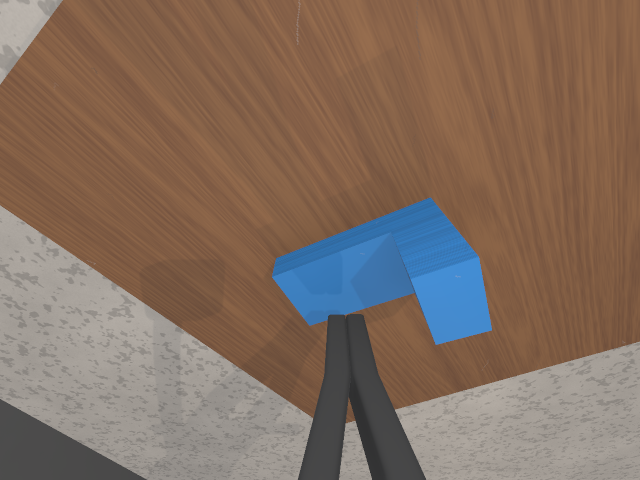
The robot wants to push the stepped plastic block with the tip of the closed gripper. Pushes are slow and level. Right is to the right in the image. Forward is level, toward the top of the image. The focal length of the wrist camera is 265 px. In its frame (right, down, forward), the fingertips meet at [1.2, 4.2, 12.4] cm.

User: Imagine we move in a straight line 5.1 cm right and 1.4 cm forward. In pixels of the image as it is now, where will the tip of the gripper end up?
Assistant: [464, 310]

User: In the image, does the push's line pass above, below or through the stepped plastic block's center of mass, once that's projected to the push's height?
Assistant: Below it

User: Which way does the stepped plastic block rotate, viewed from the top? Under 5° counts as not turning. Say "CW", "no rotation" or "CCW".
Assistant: CCW
